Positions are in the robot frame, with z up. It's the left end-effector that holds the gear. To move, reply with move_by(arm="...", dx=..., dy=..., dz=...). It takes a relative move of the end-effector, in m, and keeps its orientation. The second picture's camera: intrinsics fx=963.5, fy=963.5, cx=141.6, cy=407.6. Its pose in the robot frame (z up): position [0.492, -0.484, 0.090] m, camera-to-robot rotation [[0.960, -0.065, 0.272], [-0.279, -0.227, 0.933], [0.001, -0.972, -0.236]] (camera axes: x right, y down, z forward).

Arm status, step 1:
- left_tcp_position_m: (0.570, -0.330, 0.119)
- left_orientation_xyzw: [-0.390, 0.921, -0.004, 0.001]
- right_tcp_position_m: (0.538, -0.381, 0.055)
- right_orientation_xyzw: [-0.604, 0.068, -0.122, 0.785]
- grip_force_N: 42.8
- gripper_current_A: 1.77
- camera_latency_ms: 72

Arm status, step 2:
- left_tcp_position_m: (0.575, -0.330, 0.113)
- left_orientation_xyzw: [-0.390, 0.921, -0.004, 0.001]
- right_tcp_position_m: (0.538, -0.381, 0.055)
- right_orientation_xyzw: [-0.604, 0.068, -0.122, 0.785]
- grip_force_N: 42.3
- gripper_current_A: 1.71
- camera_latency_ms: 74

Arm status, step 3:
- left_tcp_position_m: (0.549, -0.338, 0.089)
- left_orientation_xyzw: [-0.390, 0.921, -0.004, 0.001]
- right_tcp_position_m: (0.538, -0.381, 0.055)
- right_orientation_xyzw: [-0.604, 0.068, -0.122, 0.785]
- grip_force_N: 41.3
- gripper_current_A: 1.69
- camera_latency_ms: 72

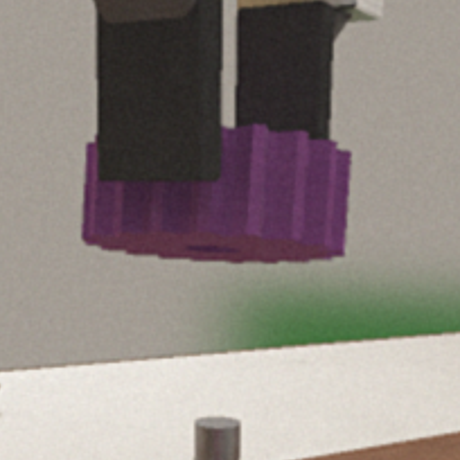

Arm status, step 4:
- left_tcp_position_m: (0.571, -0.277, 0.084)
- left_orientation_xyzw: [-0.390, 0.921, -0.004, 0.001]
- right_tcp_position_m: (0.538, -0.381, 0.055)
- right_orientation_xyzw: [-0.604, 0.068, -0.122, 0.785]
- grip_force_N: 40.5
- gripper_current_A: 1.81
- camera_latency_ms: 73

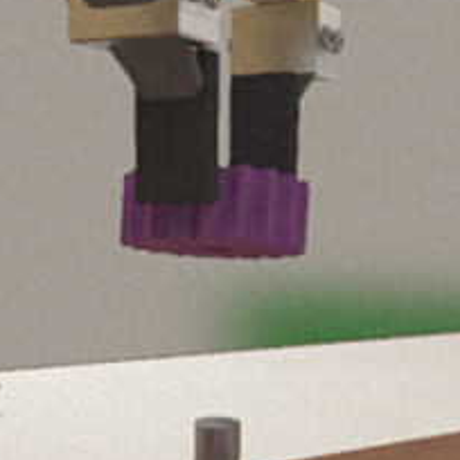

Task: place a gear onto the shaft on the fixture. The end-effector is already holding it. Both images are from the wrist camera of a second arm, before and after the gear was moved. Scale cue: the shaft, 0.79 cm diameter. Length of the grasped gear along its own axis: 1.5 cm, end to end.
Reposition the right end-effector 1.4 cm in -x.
move_by(arm="right", dx=-0.014, dy=0.000, dz=0.000)
